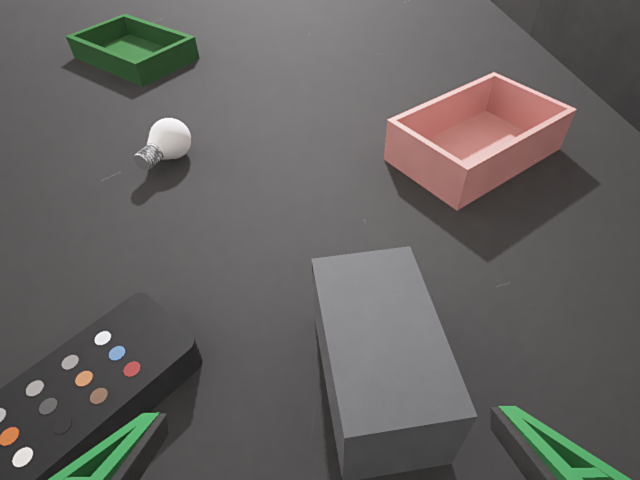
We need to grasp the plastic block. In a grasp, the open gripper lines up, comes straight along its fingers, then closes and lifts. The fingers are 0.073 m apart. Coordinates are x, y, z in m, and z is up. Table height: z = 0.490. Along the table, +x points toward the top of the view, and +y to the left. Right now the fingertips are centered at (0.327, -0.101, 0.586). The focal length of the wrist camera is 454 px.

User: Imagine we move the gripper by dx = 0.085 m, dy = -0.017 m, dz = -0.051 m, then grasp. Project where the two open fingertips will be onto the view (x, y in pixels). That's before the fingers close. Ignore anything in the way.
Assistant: (282, 275) and (449, 272)

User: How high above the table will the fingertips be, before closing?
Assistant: 0.045 m

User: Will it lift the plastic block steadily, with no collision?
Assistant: Yes.
